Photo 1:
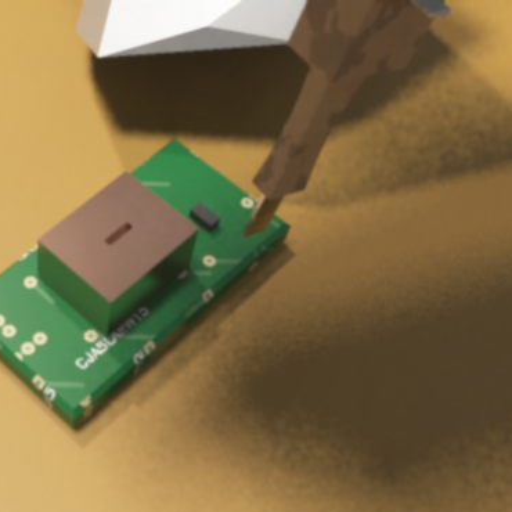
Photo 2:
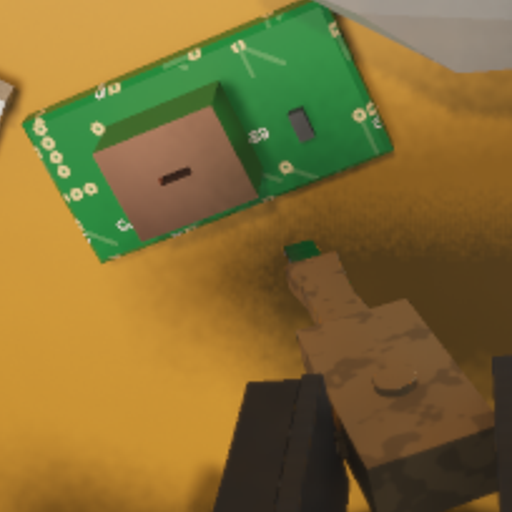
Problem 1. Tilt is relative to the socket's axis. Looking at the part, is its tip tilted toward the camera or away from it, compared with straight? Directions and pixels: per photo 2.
away
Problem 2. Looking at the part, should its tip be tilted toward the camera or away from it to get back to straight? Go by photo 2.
toward
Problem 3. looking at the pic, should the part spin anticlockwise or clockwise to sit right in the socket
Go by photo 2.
anticlockwise
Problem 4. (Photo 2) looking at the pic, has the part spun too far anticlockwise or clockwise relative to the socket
clockwise
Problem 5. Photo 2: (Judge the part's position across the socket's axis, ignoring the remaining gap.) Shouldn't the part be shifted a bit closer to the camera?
Yes
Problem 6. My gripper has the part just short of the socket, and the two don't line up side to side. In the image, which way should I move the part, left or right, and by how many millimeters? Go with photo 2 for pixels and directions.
Left, 19 mm
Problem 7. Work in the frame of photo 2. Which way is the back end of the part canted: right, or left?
It's canted right.
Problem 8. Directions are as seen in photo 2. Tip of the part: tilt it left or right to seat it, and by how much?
Right by 13°
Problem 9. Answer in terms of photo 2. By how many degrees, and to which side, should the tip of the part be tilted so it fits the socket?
13° to the right
